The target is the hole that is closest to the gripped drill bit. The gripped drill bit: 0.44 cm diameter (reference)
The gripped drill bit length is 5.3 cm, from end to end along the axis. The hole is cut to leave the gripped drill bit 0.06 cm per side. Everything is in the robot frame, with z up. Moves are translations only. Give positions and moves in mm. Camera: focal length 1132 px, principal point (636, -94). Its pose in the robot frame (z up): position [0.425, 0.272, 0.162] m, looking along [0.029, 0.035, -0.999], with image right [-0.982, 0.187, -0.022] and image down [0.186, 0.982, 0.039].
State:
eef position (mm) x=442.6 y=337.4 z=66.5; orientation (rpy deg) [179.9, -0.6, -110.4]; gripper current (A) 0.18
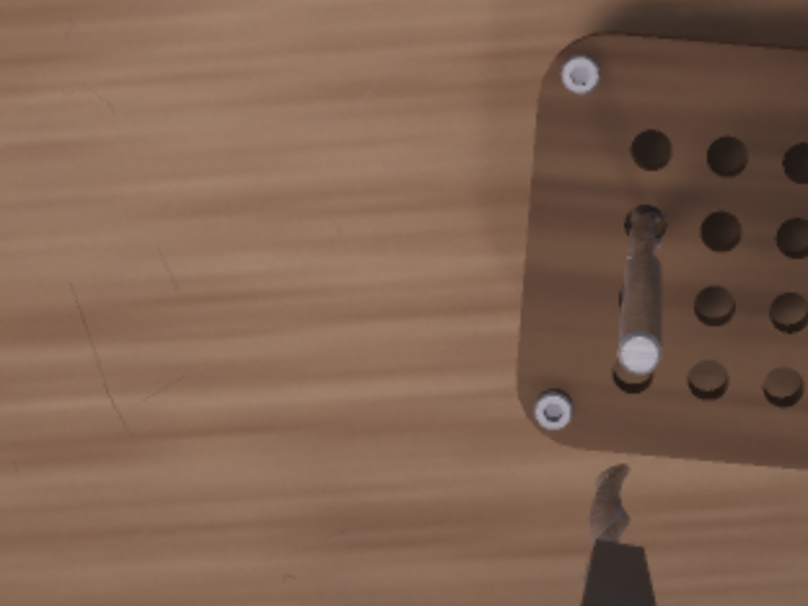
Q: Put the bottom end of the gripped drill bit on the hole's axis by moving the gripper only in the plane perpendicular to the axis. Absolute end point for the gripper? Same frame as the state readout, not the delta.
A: x=440.9 y=337.5 z=66.5

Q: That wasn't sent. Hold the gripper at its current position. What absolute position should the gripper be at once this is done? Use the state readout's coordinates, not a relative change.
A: x=442.6 y=337.4 z=66.5
